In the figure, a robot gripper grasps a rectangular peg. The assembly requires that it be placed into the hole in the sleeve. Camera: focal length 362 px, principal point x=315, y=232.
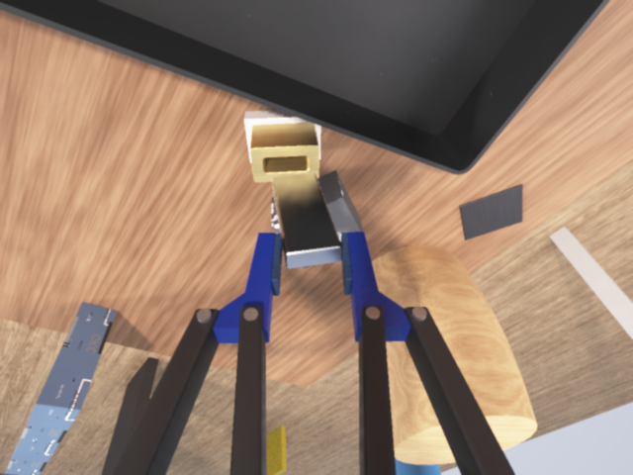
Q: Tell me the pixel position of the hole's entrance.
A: x=285, y=164
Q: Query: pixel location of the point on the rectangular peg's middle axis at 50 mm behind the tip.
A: x=311, y=247
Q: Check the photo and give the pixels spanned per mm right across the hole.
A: 1.9
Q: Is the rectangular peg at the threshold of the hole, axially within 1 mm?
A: No
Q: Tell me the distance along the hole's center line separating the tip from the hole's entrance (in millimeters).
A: 7.8 mm
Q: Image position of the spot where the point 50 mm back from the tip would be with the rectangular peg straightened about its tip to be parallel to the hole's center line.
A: x=300, y=253
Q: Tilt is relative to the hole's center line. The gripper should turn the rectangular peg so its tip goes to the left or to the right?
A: So the tip goes to the right.
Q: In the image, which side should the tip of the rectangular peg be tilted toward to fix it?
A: Right
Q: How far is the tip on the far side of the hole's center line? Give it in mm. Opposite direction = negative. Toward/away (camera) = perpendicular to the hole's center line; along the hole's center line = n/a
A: 5.5
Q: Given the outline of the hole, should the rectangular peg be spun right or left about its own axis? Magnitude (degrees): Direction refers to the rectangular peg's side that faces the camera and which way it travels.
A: 0°
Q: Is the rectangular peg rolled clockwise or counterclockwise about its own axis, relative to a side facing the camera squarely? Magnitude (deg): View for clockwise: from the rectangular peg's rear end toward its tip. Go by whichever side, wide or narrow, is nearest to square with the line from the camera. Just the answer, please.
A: Clockwise, 10°
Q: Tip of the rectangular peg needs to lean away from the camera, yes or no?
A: No
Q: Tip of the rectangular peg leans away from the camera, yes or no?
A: Yes
